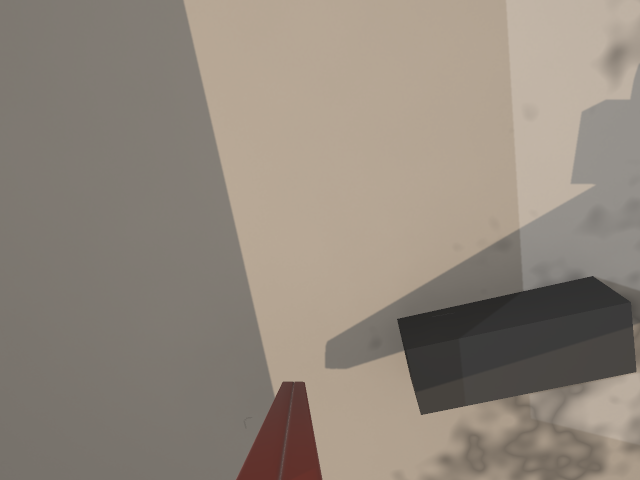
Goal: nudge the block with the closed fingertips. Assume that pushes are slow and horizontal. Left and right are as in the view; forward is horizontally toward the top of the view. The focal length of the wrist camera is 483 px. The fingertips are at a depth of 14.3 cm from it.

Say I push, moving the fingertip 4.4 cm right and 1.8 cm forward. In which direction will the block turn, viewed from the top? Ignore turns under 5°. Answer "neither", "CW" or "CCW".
CW
